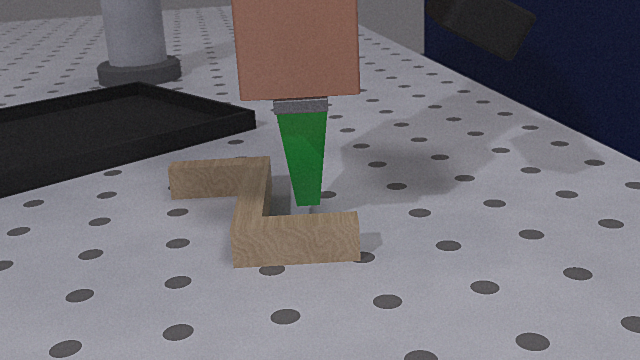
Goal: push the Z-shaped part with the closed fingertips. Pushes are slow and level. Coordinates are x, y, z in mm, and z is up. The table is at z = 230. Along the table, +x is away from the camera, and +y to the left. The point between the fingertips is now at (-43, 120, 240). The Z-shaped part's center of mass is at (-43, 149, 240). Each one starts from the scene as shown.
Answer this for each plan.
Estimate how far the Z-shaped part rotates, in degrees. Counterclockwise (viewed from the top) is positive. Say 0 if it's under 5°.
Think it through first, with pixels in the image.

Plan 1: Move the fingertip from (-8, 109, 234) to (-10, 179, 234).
Center of mass: (254, 204)
Path: (328, 187) to (209, 194)
Looking along the push, its line passes 34 mm right of the center of mass.
Pushing on the right turns it counterclockwise.
Answer: 31

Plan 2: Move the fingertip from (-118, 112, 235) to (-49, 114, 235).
Center of mass: (254, 204)
Path: (324, 275) to (320, 214)
Looking along the push, its line passes 35 mm right of the center of mass.
Pushing on the right turns it counterclockwise.
Answer: 22

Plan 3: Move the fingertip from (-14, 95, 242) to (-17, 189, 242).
Center of mass: (254, 204)
Path: (351, 178) to (189, 187)
Looking along the push, its line passes 28 mm right of the center of mass.
Pushing on the right turns it counterclockwise.
Answer: 36
